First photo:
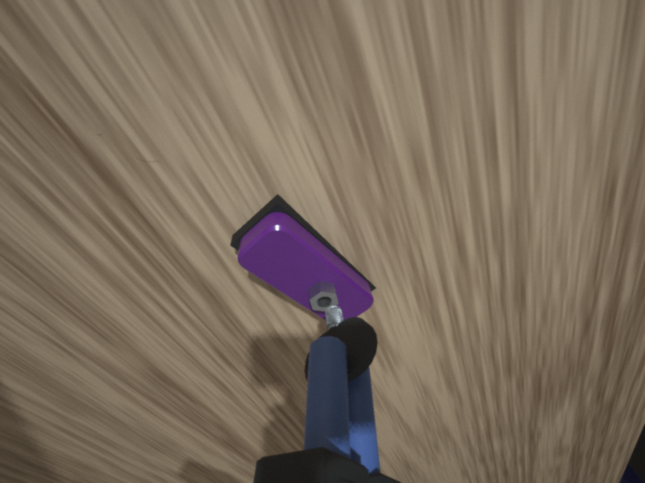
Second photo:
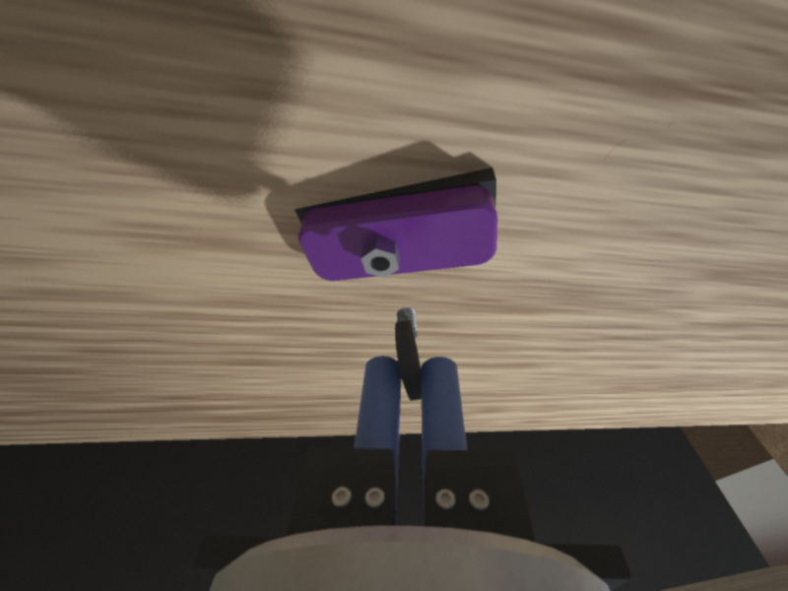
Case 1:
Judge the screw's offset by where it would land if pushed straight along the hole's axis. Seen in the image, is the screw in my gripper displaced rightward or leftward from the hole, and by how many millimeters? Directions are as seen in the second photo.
Rightward, 12.1 mm
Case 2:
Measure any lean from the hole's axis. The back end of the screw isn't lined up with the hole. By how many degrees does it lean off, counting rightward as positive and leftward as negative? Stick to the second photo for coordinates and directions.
+5°
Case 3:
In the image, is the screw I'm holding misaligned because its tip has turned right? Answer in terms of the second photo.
No
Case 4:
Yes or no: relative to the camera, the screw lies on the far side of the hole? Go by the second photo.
Yes
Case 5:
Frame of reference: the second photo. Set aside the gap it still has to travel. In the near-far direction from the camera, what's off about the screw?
It's too far from the camera.
